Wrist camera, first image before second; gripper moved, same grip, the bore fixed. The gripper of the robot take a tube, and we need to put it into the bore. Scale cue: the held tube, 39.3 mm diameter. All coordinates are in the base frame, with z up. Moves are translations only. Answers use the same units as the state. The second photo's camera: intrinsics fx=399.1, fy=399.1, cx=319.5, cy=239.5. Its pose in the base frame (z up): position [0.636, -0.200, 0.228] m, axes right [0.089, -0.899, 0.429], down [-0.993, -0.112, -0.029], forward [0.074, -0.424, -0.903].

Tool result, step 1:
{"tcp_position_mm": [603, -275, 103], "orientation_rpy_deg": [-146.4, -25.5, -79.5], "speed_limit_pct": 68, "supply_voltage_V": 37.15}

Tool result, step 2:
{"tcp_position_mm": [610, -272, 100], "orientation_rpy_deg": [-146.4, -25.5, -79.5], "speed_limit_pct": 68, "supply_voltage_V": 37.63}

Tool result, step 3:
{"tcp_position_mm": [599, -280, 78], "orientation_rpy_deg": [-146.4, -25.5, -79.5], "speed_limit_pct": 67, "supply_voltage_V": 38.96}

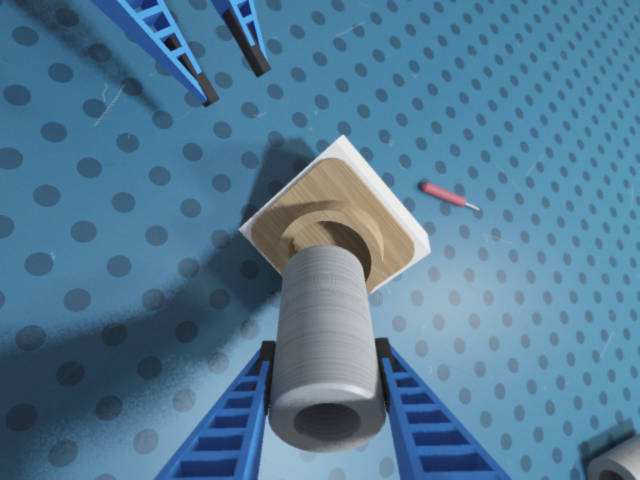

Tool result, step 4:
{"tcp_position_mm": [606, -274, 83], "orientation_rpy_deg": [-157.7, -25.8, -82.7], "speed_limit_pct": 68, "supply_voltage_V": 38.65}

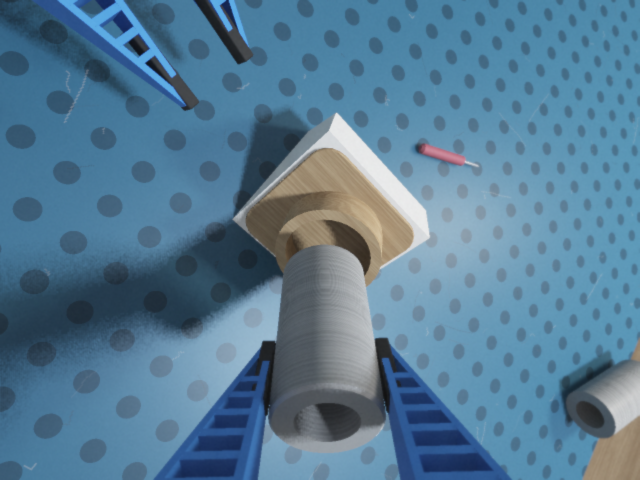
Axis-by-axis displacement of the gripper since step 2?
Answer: [-4, -2, -17]

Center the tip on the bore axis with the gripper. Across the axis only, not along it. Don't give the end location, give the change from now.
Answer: [2, 1, 1]

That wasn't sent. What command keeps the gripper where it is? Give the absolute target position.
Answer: [606, -274, 83]
